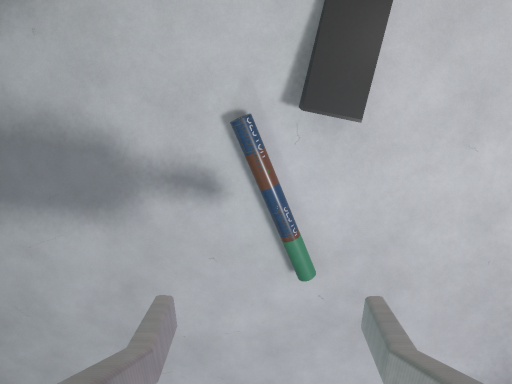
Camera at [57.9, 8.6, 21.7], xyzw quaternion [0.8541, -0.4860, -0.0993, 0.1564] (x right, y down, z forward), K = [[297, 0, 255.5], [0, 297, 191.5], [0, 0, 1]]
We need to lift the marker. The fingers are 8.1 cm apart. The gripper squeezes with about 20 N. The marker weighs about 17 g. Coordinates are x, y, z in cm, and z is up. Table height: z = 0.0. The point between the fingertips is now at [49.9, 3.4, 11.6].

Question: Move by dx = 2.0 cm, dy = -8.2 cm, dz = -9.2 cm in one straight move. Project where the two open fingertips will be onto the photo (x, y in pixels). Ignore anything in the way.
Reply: [318, 248] and [428, 248]

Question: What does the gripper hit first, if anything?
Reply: Nothing

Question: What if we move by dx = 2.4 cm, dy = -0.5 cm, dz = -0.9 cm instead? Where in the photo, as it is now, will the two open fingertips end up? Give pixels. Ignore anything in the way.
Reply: [214, 266] and [399, 267]

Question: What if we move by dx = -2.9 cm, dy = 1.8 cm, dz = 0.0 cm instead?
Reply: [112, 339] and [290, 340]

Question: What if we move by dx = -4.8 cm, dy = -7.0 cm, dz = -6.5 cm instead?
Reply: [258, 329] and [370, 330]

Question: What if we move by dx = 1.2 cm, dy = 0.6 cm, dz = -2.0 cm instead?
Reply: [186, 260] and [355, 260]
